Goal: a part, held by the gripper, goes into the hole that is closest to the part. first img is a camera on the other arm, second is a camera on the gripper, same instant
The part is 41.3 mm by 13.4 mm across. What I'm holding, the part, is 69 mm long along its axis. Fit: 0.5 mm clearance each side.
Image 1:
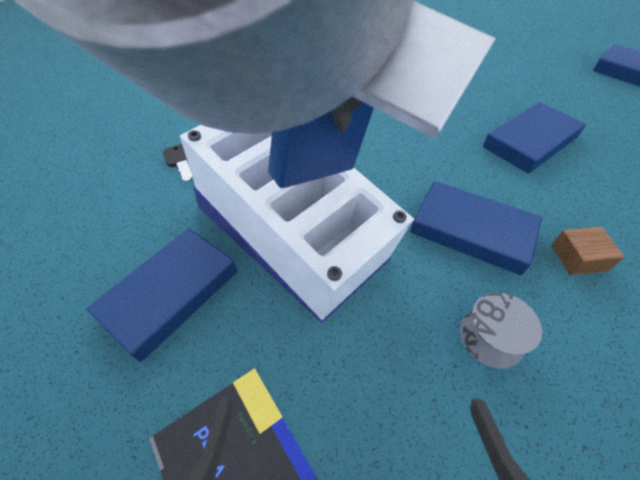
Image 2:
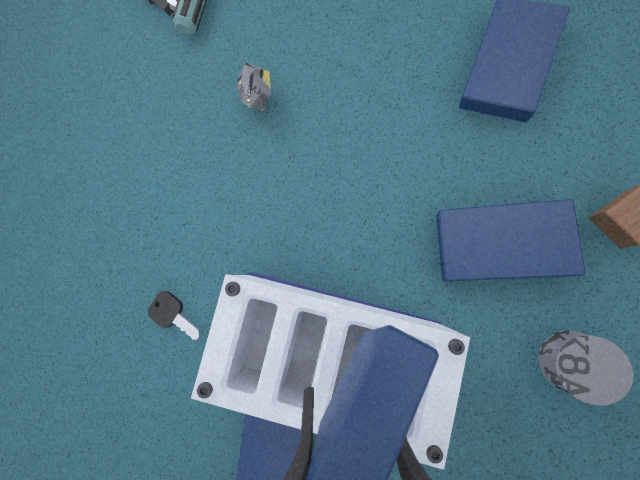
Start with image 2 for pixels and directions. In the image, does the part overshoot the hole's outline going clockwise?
Yes.
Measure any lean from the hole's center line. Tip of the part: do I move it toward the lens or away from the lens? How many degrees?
Toward the lens, 11°
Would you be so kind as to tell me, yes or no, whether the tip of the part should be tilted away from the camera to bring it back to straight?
No
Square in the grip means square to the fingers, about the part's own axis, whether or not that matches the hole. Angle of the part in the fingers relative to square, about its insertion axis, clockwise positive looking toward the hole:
+28°
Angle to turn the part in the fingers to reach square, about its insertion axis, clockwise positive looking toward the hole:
-28°
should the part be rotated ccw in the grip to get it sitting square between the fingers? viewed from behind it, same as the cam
yes
